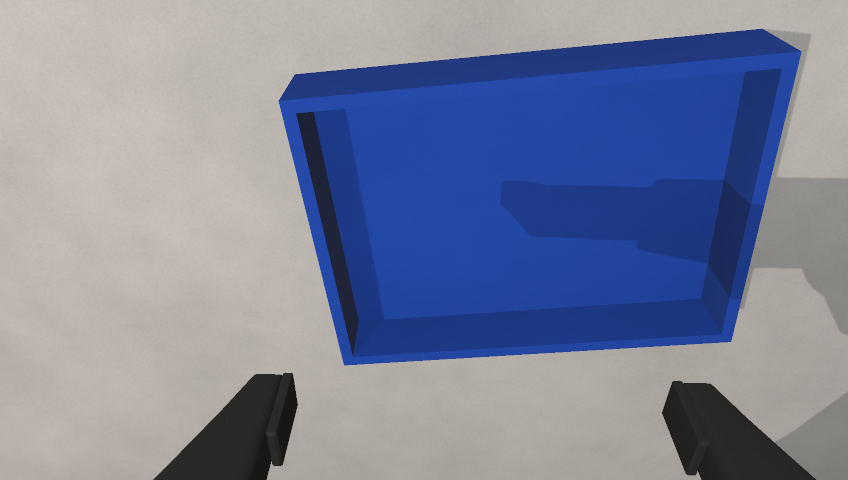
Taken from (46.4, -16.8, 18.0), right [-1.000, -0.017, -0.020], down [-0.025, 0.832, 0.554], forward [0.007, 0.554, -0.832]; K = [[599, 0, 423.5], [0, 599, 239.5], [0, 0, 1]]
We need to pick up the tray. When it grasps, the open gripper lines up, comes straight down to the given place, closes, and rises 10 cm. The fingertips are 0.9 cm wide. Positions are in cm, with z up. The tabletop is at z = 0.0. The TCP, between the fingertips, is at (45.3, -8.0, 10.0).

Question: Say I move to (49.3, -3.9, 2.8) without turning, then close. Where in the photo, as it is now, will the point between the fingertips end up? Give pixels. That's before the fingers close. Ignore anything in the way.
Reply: (336, 309)

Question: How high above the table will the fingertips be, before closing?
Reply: 2.8 cm

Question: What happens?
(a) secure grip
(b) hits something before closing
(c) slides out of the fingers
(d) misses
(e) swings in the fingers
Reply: d

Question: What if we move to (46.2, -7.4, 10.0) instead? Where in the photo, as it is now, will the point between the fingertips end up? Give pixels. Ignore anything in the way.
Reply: (433, 411)

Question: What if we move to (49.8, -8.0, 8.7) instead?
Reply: (261, 340)

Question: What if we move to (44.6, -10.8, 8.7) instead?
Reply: (525, 233)

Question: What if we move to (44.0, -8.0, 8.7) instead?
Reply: (541, 346)

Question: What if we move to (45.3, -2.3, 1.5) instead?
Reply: (455, 322)

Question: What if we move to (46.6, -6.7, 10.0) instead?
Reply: (412, 435)
